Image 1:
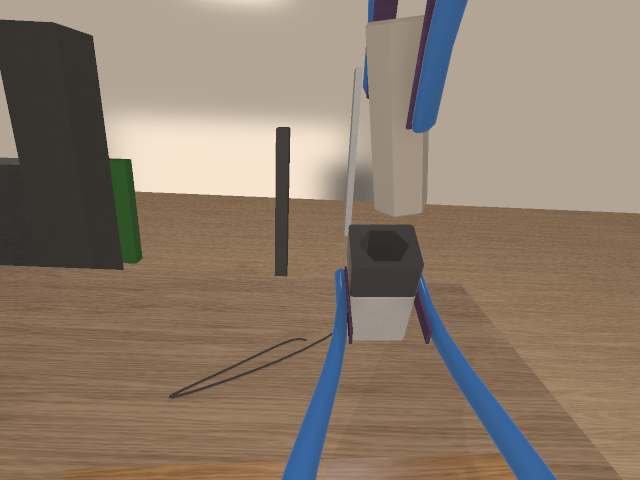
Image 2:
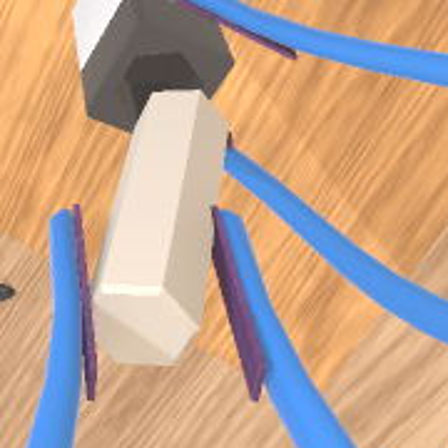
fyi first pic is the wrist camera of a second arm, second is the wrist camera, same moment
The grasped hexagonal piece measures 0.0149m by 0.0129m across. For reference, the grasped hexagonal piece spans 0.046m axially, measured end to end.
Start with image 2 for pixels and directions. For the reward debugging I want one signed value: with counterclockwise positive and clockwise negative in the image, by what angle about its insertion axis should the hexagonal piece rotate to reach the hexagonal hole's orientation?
-7°

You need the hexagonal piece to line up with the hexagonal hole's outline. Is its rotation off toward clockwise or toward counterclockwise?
It's off toward counterclockwise.

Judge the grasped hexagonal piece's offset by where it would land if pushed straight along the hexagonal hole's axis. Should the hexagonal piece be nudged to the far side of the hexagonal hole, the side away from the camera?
Yes

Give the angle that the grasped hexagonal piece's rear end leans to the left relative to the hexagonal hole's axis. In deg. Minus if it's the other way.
15

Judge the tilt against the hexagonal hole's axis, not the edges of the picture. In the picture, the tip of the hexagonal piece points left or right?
right

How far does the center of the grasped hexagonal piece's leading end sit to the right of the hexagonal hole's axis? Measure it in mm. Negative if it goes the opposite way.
2.0
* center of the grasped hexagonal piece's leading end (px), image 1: (400, 207)
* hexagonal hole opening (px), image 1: (384, 244)
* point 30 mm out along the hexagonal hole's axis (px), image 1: (398, 160)
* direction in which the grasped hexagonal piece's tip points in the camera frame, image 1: [0.12, 0.86, 0.49]
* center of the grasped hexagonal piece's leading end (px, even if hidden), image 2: (181, 123)
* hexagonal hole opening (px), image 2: (159, 87)
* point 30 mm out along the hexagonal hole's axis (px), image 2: (187, 194)
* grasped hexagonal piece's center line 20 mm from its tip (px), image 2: (165, 199)
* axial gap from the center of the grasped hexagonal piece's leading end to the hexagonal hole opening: 14.9 mm
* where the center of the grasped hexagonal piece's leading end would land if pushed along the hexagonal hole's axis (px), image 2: (167, 75)
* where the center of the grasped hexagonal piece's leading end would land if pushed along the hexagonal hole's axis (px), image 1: (393, 245)

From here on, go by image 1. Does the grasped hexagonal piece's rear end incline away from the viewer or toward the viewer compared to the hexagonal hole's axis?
away

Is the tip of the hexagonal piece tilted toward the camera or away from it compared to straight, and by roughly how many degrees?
Toward the camera, 12°
